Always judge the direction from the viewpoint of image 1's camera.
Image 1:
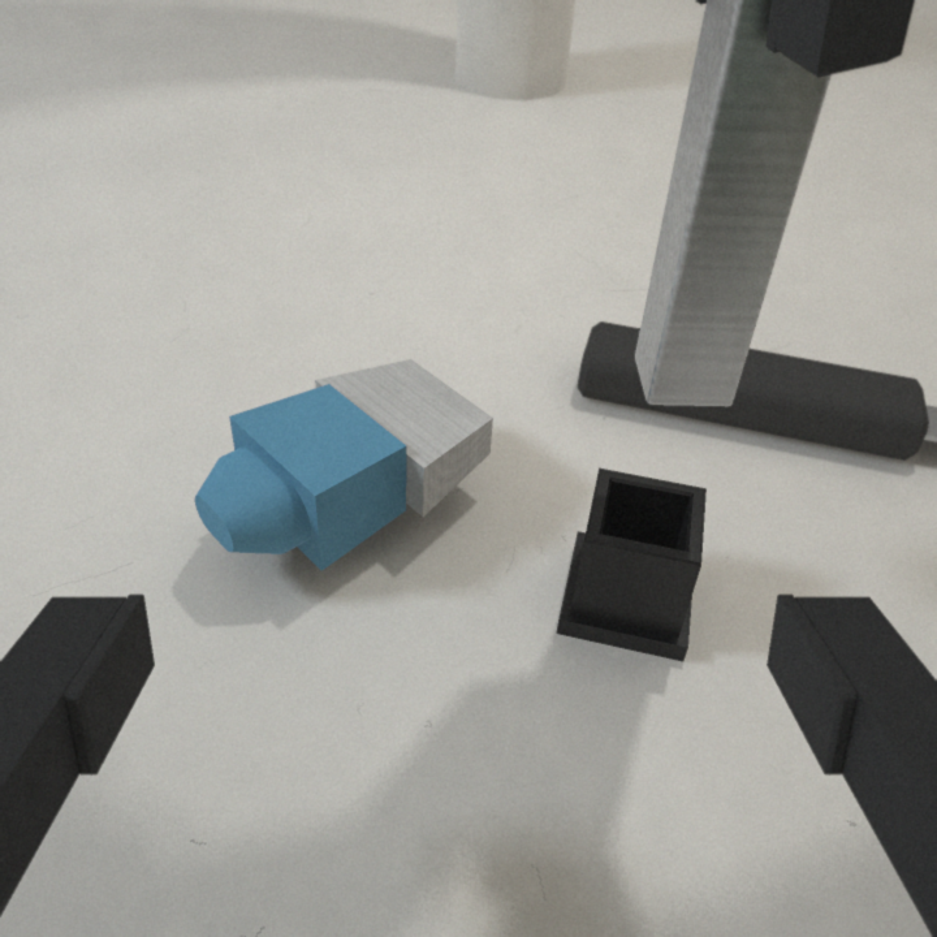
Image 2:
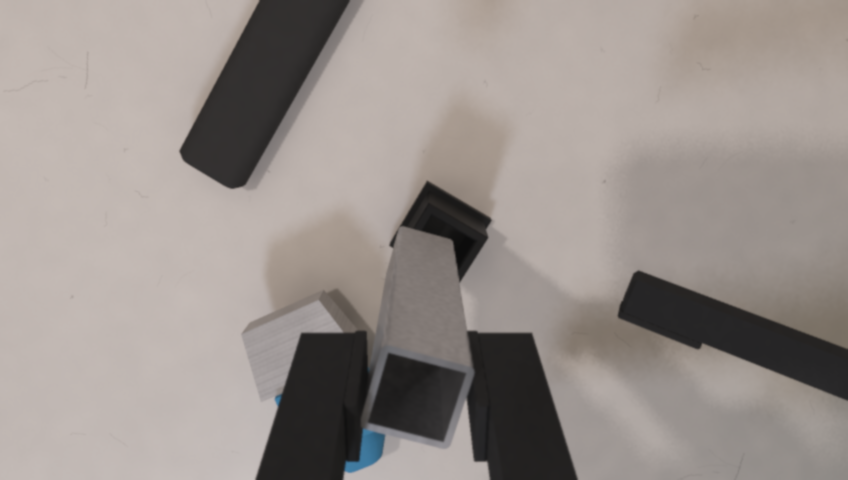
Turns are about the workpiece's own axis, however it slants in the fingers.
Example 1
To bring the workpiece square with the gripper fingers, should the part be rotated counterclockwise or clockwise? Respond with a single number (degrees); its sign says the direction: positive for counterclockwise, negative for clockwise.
16

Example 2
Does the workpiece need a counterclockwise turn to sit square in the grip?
Yes
